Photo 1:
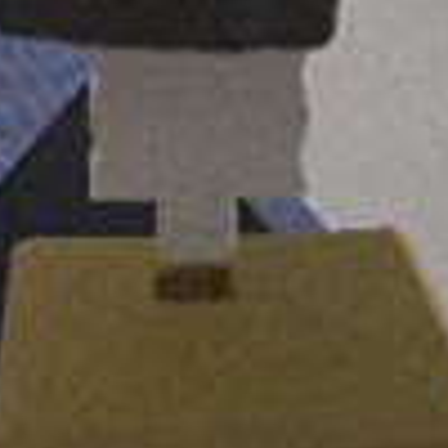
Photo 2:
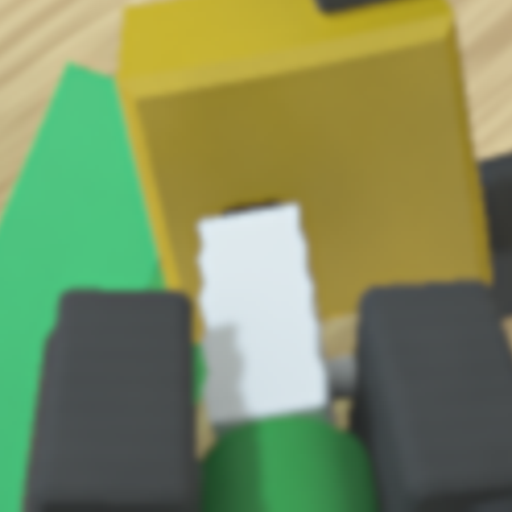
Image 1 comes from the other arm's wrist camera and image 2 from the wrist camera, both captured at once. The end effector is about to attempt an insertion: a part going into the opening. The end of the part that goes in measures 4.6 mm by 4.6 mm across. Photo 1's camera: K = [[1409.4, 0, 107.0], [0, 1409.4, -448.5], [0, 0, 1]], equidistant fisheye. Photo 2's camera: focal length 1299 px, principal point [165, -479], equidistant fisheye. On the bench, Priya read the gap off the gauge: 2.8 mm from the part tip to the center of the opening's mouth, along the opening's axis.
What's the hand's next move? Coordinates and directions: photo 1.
It's lined up and straight, so slide it straight in.
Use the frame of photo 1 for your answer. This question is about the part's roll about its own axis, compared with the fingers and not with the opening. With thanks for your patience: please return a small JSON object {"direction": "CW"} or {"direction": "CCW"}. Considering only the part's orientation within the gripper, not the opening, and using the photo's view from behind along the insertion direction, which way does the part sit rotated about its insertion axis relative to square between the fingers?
{"direction": "CCW"}
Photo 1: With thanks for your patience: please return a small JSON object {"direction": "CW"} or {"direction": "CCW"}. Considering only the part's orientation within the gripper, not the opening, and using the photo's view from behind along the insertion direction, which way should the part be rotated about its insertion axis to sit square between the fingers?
{"direction": "CW"}
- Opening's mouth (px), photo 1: [194, 283]
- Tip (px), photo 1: [194, 243]
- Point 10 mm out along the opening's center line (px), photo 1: [196, 136]
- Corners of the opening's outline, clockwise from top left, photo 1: [153, 267], [230, 265], [238, 299], [156, 302]
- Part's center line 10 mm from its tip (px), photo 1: [196, 92]
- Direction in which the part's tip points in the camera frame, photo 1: [0.01, 1.00, -0.05]
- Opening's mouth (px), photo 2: [257, 228]
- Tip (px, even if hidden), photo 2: [259, 248]
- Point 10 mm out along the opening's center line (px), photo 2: [265, 300]
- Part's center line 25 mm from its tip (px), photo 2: [280, 461]
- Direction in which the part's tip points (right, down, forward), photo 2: [0.01, -0.03, 1.00]
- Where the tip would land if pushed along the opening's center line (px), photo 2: [257, 229]
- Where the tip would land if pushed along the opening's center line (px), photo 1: [194, 283]
